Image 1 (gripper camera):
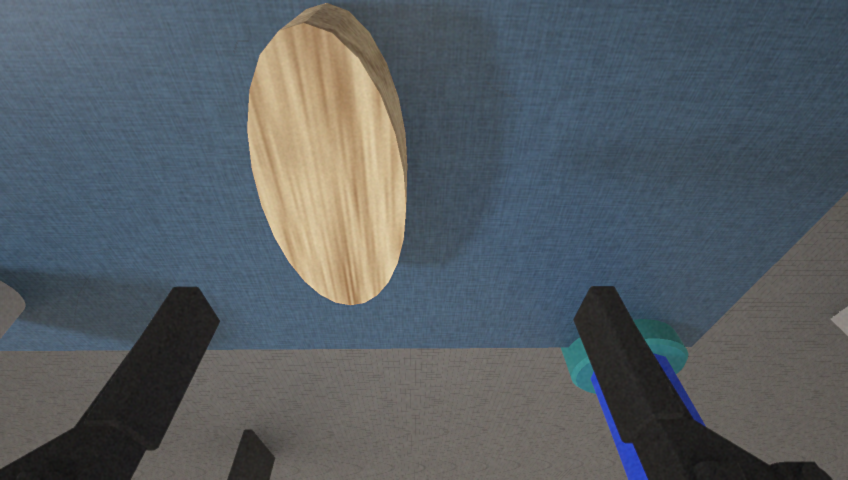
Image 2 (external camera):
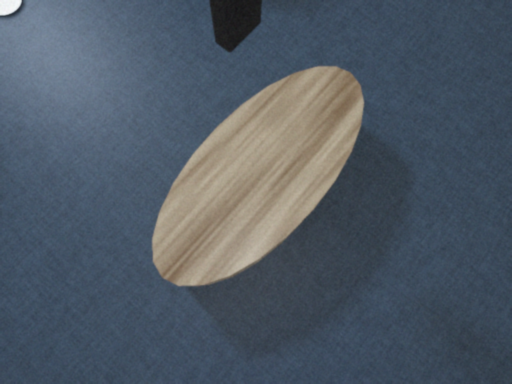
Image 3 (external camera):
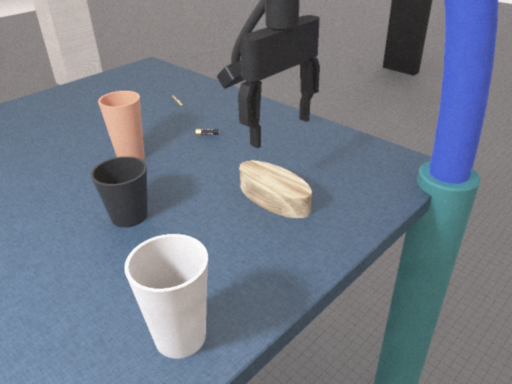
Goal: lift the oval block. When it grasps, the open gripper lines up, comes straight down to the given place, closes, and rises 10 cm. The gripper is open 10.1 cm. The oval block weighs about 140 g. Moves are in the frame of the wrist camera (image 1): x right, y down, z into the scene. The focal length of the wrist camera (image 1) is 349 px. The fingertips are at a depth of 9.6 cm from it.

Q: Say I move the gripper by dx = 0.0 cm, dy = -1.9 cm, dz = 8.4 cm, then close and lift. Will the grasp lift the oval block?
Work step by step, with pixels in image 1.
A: Open fingertips: (310, 236) and (506, 236)
Their height above the table: 2.1 cm
Way in: a finger hits the oval block at (288, 244).
Answer: No.

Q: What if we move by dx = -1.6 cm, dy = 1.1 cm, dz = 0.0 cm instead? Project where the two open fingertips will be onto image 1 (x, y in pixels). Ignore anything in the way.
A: (150, 346) and (521, 343)

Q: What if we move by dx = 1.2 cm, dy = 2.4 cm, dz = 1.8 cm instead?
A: (281, 370) and (591, 367)
